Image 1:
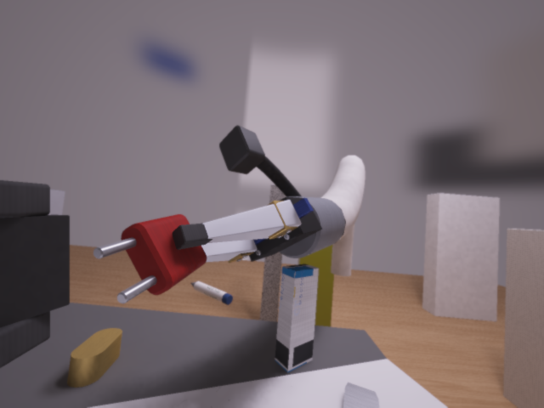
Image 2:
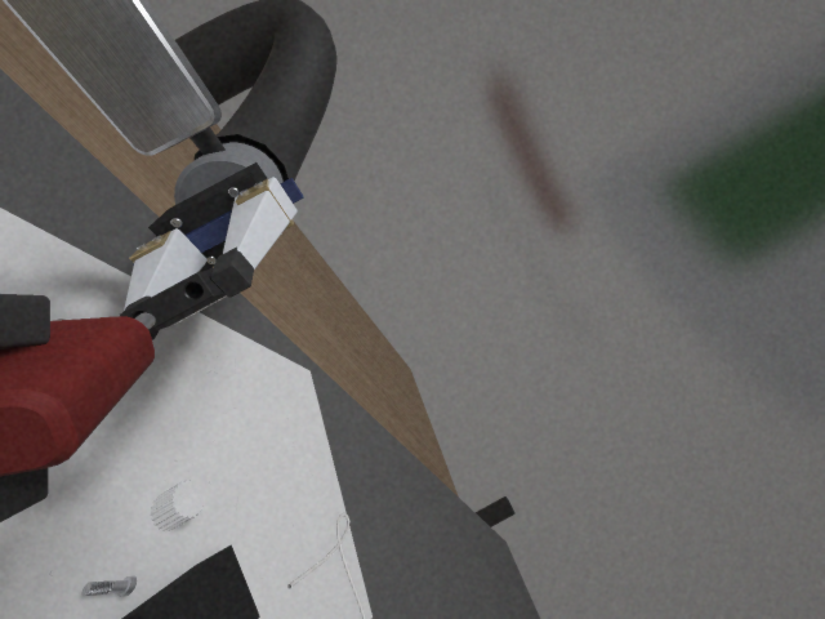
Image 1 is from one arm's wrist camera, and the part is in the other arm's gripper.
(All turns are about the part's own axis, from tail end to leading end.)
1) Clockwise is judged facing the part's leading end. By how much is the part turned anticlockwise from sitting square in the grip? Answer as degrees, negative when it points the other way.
-5.3
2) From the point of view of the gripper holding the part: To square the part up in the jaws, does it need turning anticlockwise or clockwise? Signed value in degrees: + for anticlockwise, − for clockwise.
-5.3
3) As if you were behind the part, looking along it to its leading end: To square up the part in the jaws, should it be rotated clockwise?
Yes
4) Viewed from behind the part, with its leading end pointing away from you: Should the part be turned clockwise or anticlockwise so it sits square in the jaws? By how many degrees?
5.3° clockwise
